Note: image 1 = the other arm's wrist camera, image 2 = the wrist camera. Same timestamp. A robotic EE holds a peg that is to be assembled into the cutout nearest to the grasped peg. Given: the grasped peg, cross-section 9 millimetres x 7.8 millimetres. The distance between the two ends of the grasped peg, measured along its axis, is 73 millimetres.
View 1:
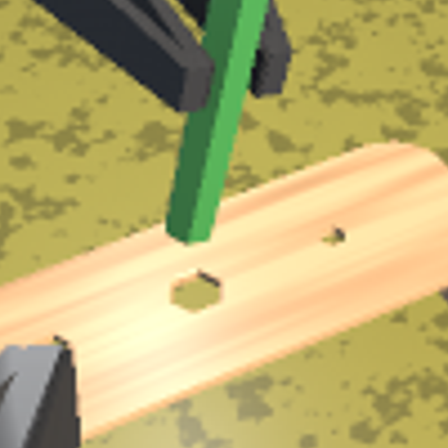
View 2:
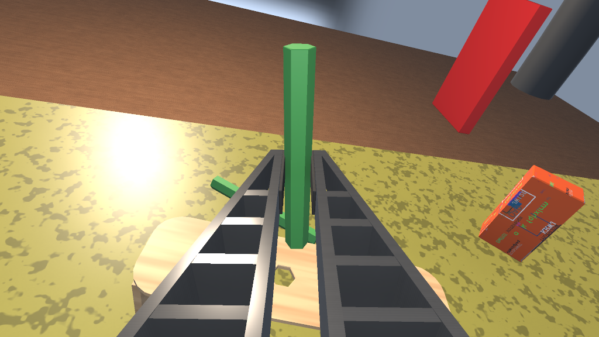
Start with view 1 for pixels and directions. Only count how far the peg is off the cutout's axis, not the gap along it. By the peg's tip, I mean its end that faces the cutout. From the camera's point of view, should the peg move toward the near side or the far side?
Toward the far side.
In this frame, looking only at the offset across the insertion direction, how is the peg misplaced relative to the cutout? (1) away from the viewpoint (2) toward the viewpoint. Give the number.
2
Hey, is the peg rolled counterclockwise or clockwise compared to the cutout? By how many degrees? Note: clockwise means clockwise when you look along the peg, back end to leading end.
counterclockwise, 3°
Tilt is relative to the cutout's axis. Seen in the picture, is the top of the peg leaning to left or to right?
right
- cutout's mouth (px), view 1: (195, 290)
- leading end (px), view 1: (188, 228)
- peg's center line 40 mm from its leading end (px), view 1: (230, 36)
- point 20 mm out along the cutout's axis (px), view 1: (185, 210)
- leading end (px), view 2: (296, 241)
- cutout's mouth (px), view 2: (283, 275)
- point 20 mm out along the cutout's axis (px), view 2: (294, 245)
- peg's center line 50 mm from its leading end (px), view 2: (298, 123)
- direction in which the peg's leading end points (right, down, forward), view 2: [-0.02, 0.85, 0.52]
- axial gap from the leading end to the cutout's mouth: 18.9 mm
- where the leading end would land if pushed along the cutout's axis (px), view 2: (286, 269)
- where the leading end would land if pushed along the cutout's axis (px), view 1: (197, 303)
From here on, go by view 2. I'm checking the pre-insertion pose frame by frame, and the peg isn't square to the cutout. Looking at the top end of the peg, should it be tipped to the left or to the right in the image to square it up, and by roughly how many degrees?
To the right, about 14°
